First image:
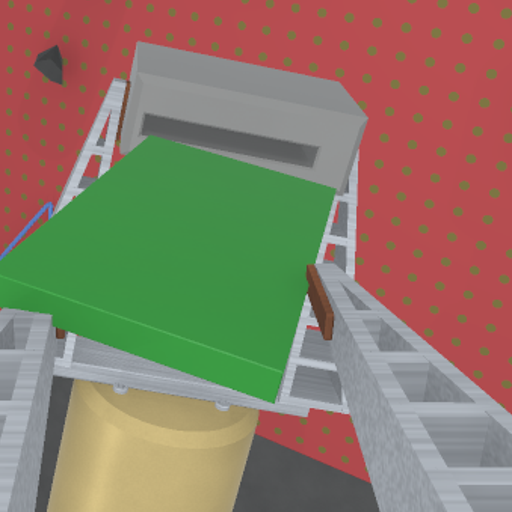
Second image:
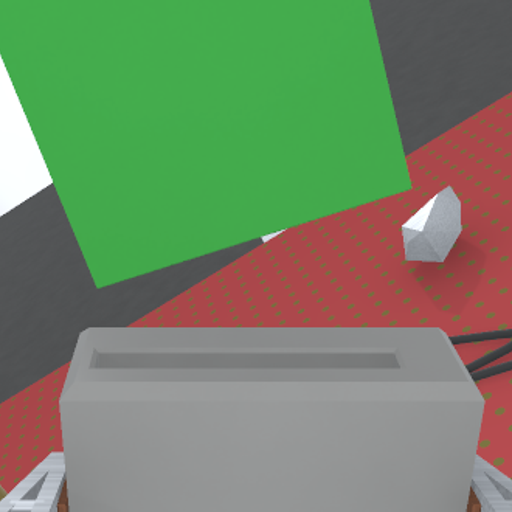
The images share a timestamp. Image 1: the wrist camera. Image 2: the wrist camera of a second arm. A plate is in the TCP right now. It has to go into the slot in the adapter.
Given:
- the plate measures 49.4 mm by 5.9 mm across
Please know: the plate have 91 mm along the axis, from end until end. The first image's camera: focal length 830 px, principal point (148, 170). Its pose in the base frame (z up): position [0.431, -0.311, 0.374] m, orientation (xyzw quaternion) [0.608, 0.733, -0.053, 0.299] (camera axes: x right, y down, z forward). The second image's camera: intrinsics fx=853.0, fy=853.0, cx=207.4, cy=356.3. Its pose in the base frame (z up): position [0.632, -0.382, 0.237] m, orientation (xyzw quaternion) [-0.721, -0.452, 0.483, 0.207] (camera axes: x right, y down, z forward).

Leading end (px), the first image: (238, 171)
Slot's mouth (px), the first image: (230, 142)
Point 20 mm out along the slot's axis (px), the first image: (238, 168)
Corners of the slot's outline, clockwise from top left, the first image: (145, 114), (319, 148), (312, 168), (140, 135)
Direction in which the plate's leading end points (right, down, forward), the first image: [0.29, -0.28, 0.91]
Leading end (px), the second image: (249, 234)
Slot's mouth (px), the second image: (246, 357)
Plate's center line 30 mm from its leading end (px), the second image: (186, 37)
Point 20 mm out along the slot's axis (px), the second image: (249, 242)
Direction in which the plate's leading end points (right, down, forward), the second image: [0.31, 0.85, 0.42]
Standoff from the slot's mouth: 0.0212 m
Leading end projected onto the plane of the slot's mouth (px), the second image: (247, 358)
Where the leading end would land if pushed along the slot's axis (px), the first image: (230, 142)

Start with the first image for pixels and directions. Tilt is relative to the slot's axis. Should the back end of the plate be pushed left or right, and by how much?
Right, 15°

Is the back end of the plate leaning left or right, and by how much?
Left, 15°

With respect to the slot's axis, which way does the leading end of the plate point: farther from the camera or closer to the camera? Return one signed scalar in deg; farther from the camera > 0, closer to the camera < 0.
10

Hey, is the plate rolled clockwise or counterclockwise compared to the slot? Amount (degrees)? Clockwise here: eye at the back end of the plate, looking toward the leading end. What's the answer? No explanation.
Counterclockwise, 1 degree

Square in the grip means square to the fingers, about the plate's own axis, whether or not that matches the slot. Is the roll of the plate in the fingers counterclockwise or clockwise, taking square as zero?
Clockwise
